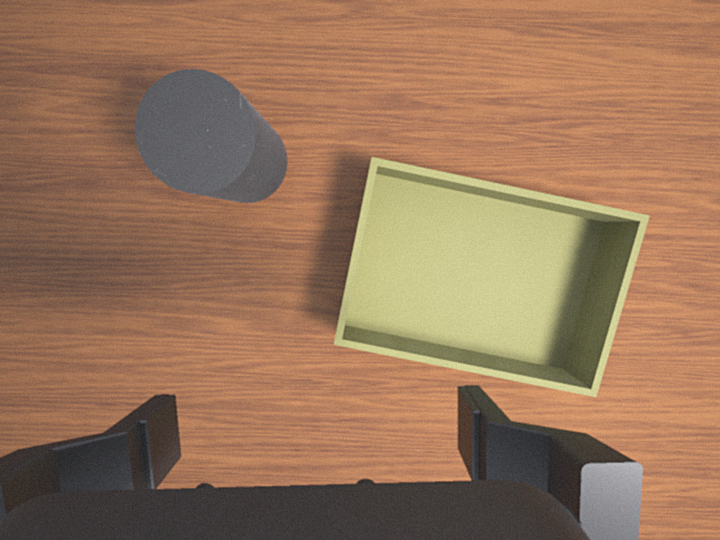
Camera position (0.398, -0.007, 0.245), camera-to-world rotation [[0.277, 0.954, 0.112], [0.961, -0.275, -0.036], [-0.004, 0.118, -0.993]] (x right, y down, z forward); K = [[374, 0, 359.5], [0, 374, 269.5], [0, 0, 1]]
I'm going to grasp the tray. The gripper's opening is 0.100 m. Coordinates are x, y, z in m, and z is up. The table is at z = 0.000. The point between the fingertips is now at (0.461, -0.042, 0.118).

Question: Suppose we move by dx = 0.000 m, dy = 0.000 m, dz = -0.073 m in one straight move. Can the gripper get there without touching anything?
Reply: Yes
